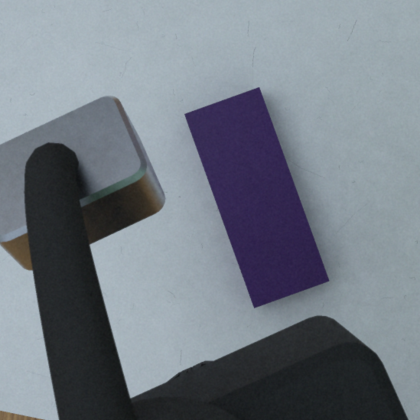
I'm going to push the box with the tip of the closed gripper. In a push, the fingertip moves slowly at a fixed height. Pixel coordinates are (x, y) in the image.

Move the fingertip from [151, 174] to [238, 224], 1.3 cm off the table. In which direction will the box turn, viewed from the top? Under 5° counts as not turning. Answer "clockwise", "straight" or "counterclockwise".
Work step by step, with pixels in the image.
In the image, it goes mostly right.
The center of mass is at [255, 198].
The push's line passes below the center of mass.
Pushing right, below the center of mass, turns it counterclockwise.
Answer: counterclockwise
